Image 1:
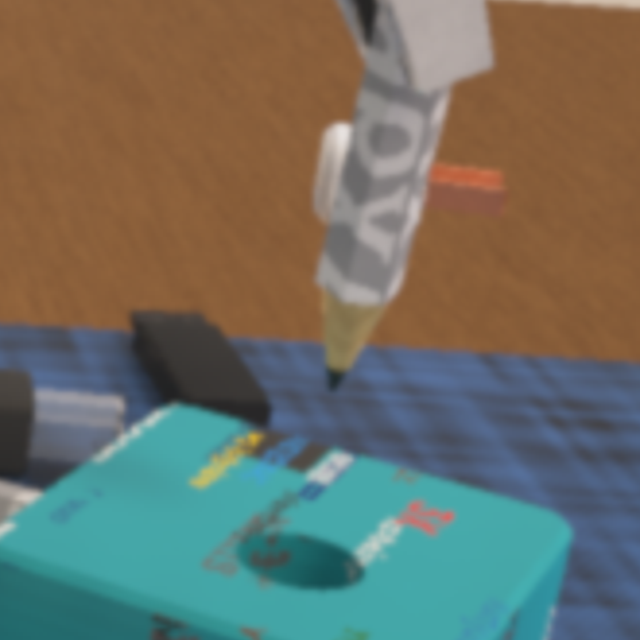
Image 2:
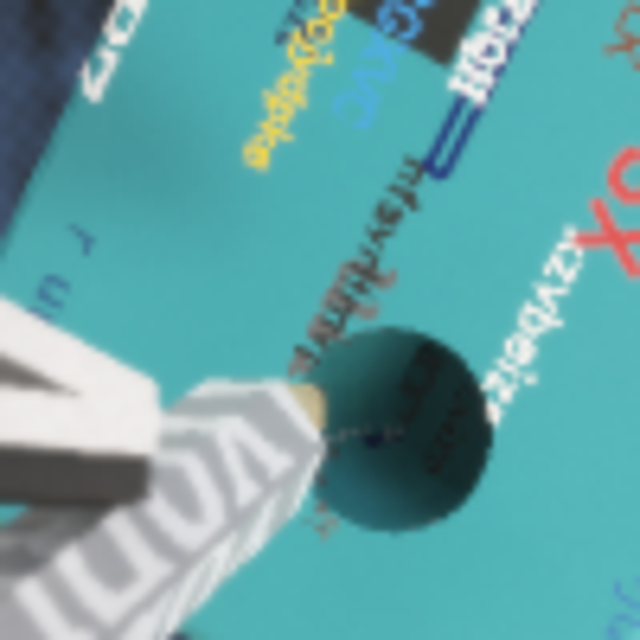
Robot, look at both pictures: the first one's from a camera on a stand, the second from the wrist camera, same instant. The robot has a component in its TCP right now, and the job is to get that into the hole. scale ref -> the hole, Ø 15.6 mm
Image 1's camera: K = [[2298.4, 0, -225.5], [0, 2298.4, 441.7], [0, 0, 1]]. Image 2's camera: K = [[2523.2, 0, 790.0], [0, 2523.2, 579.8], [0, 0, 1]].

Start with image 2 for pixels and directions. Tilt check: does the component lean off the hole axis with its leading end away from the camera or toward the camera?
Toward
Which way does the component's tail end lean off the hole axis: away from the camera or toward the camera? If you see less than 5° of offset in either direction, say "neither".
neither
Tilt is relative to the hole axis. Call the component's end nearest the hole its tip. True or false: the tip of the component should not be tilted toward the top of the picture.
True
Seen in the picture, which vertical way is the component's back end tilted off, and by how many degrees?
Down, 10.6°
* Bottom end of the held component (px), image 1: x=332, y=389
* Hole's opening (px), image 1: x=299, y=560
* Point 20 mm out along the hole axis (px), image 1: x=328, y=408
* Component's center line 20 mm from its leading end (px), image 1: x=367, y=242
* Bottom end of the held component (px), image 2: x=318, y=391
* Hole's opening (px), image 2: x=391, y=430
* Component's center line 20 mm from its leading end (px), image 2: x=221, y=472
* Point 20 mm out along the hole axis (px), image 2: x=310, y=451
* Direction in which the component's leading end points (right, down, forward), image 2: [0.11, -0.31, 0.94]
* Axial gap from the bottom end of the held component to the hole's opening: 20.9 mm
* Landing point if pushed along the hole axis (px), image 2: x=402, y=376
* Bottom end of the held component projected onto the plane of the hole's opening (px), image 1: x=302, y=546
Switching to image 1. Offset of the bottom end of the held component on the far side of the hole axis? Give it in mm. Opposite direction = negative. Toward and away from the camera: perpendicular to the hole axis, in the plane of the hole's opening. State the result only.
4.2
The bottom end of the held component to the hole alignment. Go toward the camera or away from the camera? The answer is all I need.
Toward
